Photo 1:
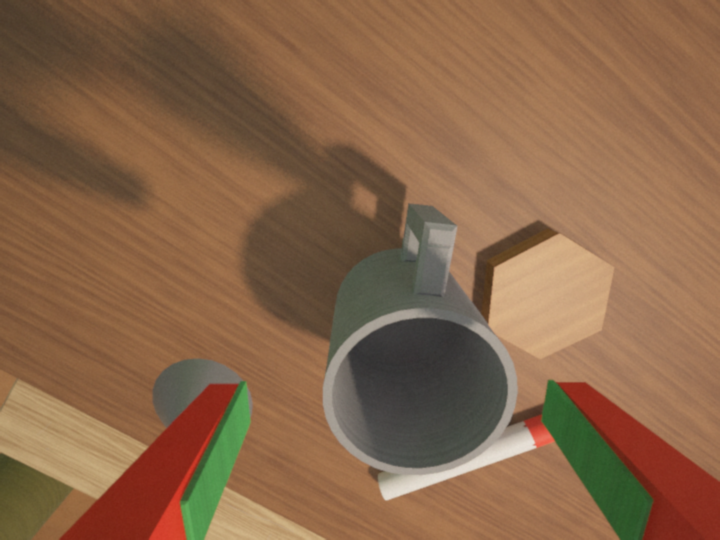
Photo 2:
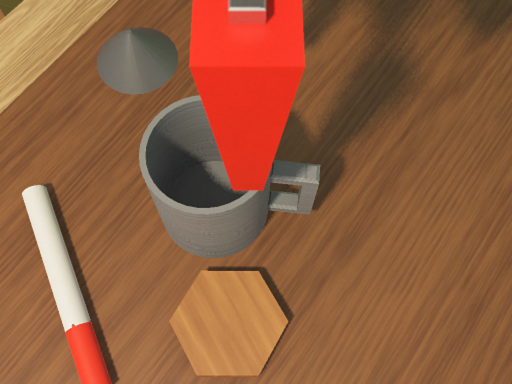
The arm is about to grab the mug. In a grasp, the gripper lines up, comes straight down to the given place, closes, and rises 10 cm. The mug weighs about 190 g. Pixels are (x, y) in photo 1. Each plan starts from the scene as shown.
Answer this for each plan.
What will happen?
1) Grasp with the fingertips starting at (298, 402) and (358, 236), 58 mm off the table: It slips out as the fingers close.
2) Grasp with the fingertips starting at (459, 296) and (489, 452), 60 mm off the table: A finger hits the mug on the way in.
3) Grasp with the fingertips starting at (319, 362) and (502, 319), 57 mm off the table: It's held firmly, and lifts cleanly.
